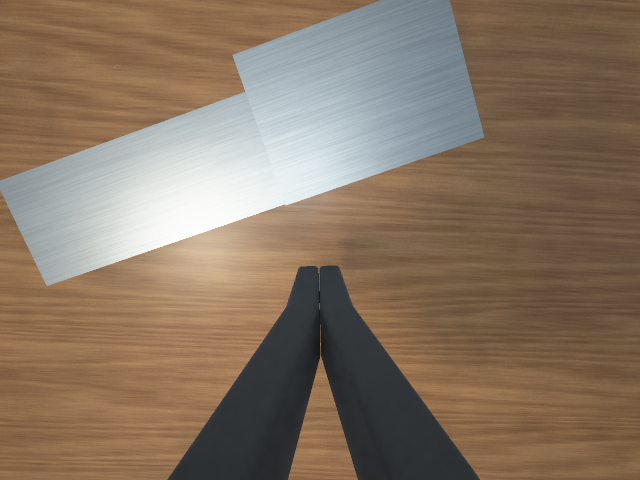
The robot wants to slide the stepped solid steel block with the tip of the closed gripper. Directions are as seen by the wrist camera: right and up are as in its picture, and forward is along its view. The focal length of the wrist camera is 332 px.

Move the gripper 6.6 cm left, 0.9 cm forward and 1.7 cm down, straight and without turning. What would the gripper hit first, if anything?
Nothing

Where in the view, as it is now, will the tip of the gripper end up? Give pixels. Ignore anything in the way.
(137, 335)
